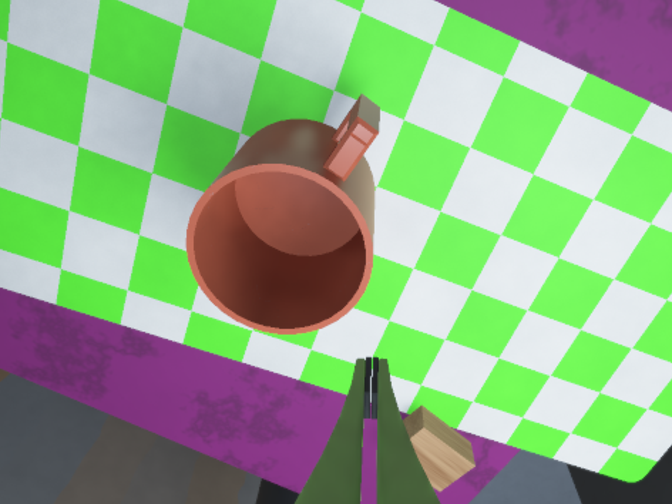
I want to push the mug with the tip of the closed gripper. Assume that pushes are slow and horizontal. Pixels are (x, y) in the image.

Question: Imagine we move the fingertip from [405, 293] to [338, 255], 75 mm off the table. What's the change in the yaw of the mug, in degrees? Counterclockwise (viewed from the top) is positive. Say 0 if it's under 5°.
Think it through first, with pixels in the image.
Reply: In the image, it goes mostly left.
The center of mass is at [300, 207]. Projected to the push's height, it's at [292, 231].
The push's line passes through the center of mass.
Pushing left, through the center of mass, slides it with almost no turn.
Answer: 0
